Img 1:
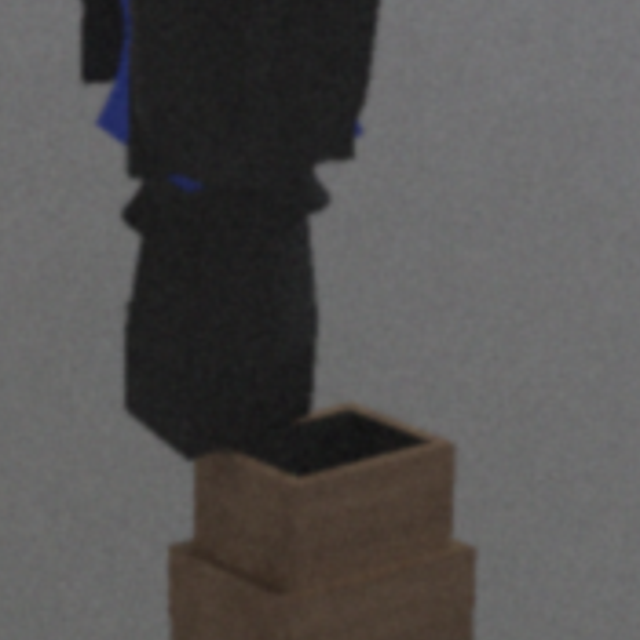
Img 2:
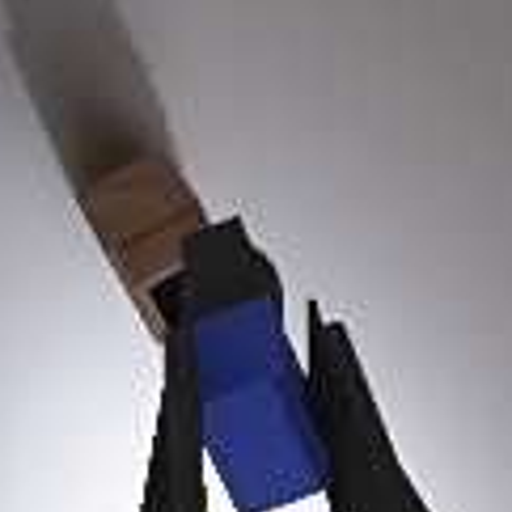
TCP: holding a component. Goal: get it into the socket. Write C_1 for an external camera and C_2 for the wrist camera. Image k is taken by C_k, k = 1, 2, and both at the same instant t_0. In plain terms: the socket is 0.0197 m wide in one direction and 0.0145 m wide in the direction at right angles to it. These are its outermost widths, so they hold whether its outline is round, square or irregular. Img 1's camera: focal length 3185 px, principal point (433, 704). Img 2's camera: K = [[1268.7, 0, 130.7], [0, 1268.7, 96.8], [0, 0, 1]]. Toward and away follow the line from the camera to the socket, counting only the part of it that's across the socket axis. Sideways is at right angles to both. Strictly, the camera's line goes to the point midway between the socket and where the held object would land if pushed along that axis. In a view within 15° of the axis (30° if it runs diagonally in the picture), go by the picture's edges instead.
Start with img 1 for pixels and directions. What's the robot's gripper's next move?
Swing the component's tail end 2° to the left and 15° away from the viewer, pivoting on its tip. Shift the component 12.0 mm to the right and 1.7 mm toward the viewer. Then guide it straight in.
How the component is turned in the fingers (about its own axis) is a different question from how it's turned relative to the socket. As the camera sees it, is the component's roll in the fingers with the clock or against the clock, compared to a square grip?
against the clock
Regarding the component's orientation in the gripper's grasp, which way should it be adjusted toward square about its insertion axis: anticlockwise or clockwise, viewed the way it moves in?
Clockwise
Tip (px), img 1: (218, 415)
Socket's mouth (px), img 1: (325, 442)
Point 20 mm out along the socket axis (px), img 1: (328, 270)
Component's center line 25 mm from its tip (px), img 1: (226, 221)
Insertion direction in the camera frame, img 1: [-0.03, 0.91, 0.41]
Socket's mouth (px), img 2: (197, 306)
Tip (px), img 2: (225, 260)
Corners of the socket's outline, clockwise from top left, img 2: (146, 289), (210, 252), (247, 323), (185, 359)
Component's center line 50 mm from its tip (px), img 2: (257, 416)
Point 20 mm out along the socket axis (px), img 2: (233, 363)
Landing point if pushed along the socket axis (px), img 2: (221, 253)
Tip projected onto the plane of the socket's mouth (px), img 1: (218, 435)
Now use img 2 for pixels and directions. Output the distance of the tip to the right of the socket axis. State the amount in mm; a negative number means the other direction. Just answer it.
9.6
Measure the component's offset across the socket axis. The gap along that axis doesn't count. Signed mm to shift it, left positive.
9.6 mm
